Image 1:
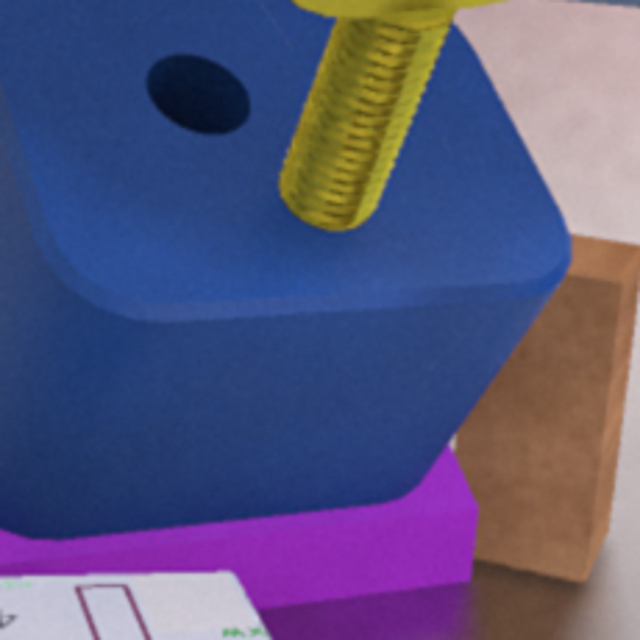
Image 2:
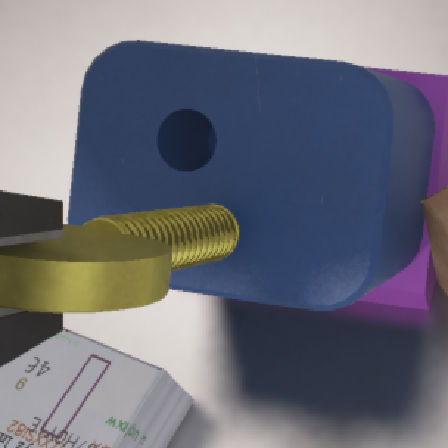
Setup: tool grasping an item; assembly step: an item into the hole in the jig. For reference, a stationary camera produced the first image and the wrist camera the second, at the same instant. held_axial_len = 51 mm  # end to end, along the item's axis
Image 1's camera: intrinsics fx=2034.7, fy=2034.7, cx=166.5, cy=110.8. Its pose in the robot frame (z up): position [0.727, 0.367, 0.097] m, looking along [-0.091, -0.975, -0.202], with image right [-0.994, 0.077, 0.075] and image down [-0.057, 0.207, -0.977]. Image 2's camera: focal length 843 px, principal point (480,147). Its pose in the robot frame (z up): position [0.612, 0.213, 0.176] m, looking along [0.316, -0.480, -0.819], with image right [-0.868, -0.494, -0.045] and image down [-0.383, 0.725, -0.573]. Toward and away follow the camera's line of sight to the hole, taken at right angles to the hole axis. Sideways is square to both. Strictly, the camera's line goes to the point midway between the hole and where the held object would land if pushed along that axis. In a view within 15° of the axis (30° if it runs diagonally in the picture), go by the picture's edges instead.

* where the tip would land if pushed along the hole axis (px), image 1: (319,206)
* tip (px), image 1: (326,194)
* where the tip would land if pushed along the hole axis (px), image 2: (220,230)
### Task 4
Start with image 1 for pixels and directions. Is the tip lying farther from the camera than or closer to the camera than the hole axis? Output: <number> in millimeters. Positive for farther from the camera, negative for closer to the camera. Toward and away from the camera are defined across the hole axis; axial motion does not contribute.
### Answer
-7
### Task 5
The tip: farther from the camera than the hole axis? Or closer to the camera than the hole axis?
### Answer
closer
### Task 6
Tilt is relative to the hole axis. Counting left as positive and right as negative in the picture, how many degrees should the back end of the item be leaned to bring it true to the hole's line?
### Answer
-5°
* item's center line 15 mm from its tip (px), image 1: (365,92)
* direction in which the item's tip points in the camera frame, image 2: [0.26, 0.00, 0.97]
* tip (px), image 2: (215,232)
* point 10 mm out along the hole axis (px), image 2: (157,139)
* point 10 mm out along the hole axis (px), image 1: (230,24)
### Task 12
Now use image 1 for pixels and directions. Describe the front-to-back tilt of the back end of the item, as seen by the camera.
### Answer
Leaning toward the camera
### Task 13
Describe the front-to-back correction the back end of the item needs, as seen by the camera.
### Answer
Leaning away from the camera
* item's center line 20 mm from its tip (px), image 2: (141,244)
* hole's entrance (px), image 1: (198,94)
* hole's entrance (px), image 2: (186,140)
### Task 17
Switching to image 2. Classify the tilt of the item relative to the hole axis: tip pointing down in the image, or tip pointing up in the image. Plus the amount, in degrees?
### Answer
1° down
